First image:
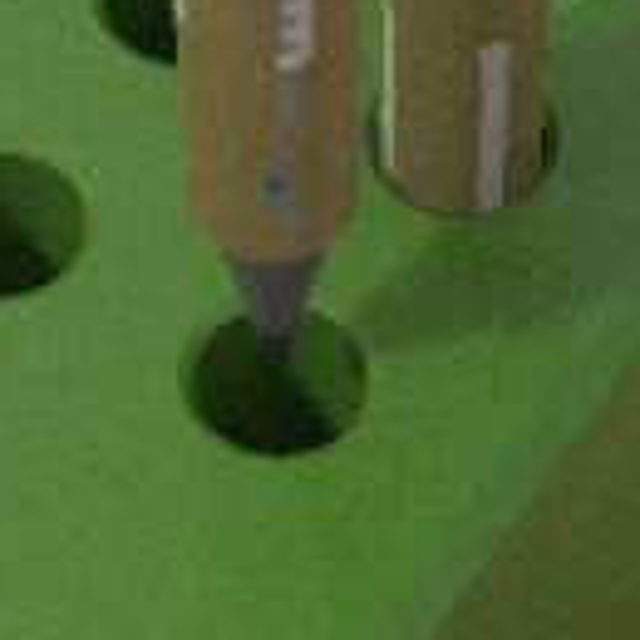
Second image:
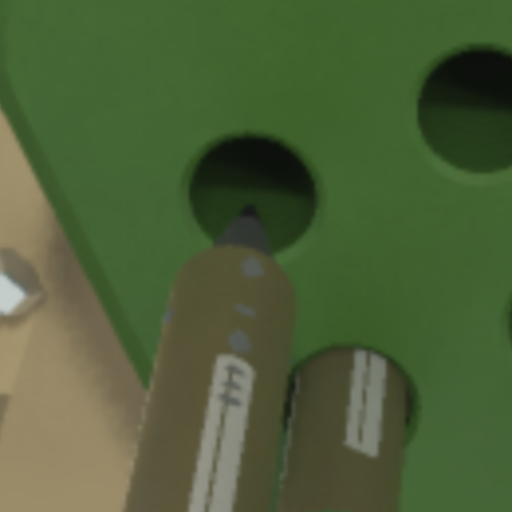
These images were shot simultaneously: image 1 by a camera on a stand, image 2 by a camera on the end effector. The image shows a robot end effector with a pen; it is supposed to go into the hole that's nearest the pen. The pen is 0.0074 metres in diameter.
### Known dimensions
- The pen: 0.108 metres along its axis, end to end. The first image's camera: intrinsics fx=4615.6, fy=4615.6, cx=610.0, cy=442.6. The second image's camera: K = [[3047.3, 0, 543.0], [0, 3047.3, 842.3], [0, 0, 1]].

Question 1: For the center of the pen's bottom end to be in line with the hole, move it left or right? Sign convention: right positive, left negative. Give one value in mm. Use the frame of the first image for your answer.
0

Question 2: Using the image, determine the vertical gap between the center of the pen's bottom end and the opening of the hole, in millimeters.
2 mm

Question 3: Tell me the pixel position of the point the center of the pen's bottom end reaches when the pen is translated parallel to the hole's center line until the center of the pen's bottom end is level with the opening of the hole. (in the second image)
(252, 199)

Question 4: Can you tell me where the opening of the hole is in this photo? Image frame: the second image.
(252, 200)

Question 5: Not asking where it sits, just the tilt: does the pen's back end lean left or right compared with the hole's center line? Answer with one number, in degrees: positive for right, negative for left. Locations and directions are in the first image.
0

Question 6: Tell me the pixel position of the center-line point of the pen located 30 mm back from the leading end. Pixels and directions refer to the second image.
(208, 440)

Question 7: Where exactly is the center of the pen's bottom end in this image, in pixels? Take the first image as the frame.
(276, 354)

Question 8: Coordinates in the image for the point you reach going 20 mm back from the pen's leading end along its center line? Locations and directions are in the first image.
(270, 96)

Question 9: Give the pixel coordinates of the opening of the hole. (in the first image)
(279, 373)

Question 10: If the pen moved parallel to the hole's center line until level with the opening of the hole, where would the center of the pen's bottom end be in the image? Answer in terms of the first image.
(277, 374)

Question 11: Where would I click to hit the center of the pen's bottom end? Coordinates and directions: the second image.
(250, 210)
